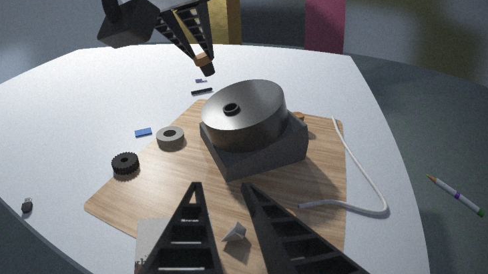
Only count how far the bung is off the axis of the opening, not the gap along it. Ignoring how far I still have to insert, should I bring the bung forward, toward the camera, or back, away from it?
I should bring it forward.
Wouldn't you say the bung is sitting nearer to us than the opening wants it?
No
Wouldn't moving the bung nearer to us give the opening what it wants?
Yes
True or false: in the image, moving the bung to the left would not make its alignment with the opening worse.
False
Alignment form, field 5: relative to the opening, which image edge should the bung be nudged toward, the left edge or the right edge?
Right edge
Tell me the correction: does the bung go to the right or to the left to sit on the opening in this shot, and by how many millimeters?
To the right, 10 millimeters
